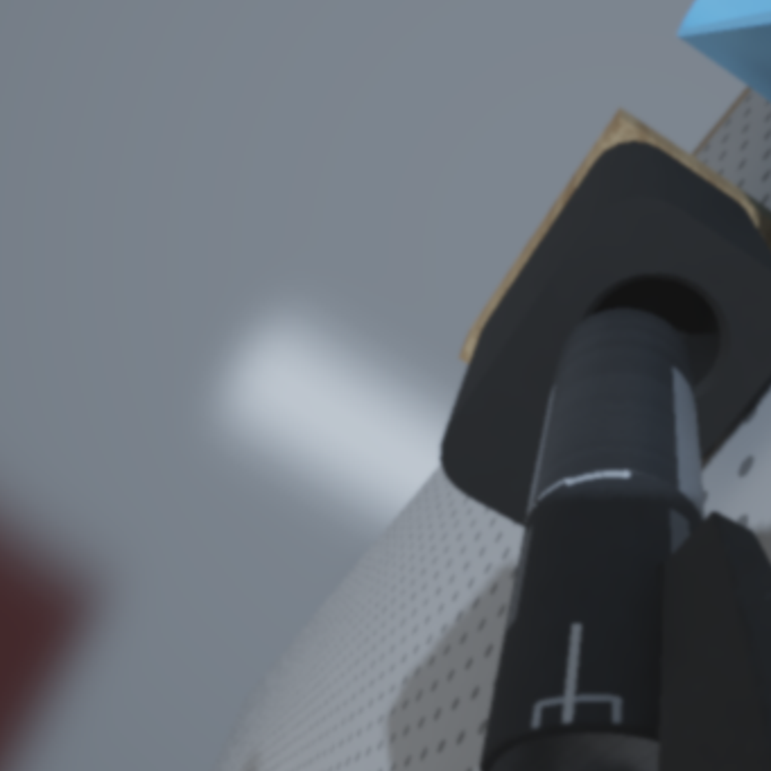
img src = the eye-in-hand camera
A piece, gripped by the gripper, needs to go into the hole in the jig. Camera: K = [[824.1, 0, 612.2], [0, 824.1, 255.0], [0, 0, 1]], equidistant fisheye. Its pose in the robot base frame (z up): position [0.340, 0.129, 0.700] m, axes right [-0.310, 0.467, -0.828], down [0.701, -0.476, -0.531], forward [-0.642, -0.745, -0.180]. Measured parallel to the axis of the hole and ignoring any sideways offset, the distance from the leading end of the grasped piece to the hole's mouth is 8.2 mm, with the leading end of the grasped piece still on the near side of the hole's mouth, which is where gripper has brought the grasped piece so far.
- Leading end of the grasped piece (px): [624, 367]
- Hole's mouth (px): [653, 345]
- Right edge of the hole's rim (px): [721, 340]
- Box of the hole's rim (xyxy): [585, 281, 721, 404]
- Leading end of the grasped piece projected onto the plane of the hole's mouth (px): [623, 342]
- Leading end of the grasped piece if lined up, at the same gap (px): [656, 370]
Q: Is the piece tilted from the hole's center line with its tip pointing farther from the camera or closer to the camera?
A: Closer
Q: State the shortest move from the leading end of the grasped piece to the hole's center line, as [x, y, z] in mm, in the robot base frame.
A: [-1.2, 1.8, -3.9]
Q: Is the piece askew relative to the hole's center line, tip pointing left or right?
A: Right
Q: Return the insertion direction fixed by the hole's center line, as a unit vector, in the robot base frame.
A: [-0.83, -0.55, 0.00]
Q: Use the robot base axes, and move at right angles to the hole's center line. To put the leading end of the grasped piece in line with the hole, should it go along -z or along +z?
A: -z
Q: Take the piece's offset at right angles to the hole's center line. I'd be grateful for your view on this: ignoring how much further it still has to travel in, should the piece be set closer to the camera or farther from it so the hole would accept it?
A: farther
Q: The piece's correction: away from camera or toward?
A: Away from the camera.
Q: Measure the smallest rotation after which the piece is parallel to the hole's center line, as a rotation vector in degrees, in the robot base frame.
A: [0, 0, 4]
